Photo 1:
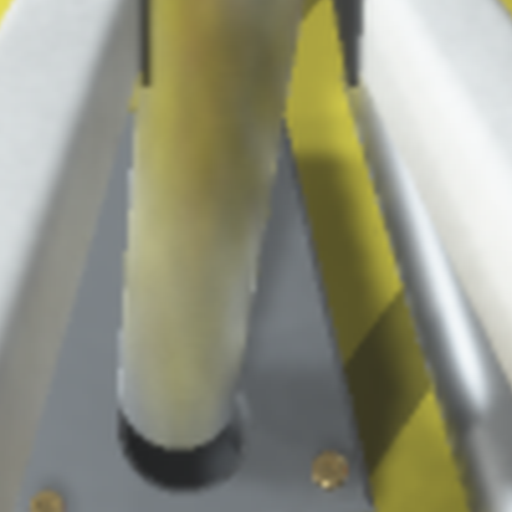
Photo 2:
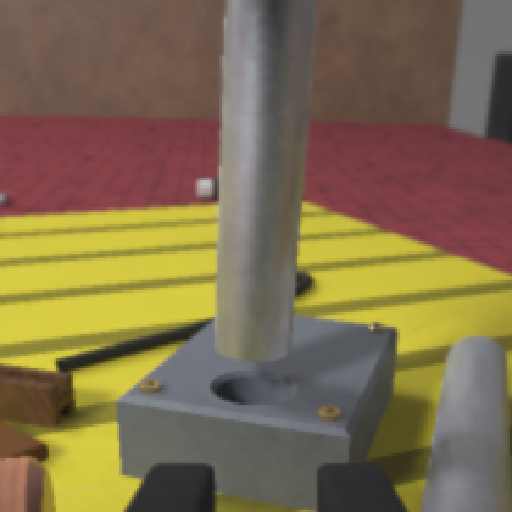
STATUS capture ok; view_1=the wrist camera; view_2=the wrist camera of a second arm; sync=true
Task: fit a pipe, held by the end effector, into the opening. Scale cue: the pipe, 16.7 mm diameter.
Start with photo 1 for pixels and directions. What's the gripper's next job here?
Swing the pipe's top 2° left, pivoting on its bottom. Shift the pipe 1 mm right and 1 mm to the near side. Then slide it straight in.
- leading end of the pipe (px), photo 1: [177, 388]
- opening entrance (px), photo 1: [184, 424]
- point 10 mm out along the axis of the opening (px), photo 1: [186, 393]
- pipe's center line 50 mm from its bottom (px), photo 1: [199, 198]
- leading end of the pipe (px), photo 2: [252, 347]
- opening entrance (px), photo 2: [253, 386]
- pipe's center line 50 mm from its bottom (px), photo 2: [266, 101]
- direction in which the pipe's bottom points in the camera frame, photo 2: [-0.07, 0.90, 0.43]
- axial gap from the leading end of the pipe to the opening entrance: 9 mm
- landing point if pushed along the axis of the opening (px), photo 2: [251, 383]
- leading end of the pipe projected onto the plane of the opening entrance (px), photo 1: [176, 414]
